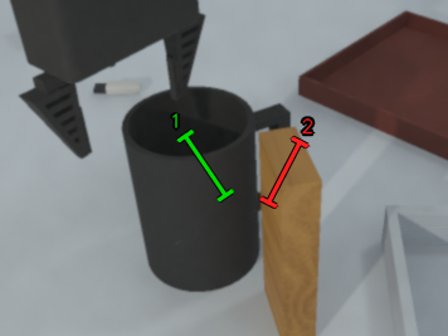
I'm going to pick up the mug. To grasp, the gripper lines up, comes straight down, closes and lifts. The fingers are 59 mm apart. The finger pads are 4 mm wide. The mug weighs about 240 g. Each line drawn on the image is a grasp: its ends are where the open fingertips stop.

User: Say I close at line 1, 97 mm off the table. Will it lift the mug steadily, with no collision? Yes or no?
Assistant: Yes
